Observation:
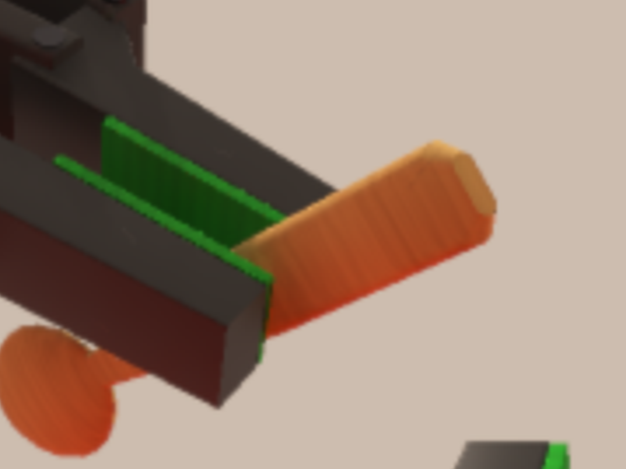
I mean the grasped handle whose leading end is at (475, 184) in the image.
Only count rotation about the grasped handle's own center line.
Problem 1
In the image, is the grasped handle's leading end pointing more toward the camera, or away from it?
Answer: toward
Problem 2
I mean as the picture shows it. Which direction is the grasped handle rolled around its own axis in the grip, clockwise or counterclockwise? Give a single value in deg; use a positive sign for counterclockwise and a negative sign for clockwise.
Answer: -15.4
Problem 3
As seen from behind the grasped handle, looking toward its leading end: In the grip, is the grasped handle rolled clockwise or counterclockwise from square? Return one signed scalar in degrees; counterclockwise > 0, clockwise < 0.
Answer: 15.4
